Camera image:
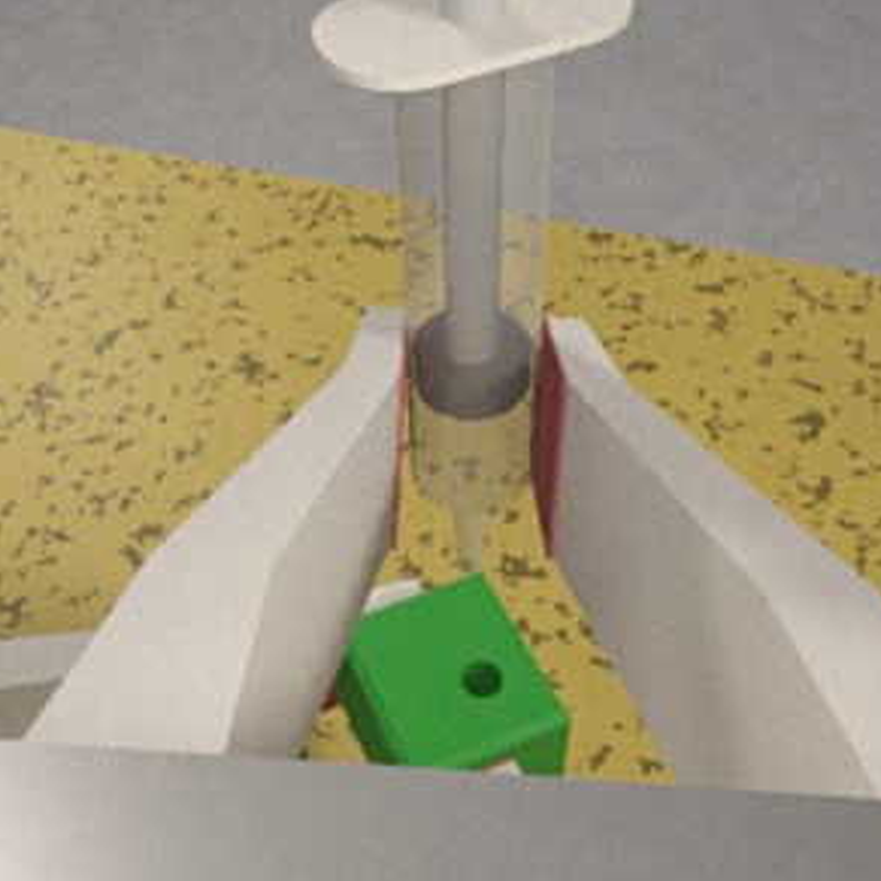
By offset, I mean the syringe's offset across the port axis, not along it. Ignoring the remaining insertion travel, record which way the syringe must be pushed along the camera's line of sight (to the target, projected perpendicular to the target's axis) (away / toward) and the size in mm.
Toward, 9 mm

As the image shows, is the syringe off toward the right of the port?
No

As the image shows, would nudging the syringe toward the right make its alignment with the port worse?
No

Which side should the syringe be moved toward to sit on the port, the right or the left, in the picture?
right

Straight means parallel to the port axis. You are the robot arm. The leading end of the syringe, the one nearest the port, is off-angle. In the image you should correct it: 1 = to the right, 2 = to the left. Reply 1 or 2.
2

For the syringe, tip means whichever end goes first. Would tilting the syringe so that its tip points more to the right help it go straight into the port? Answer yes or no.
no

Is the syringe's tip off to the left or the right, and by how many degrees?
The right, 2°
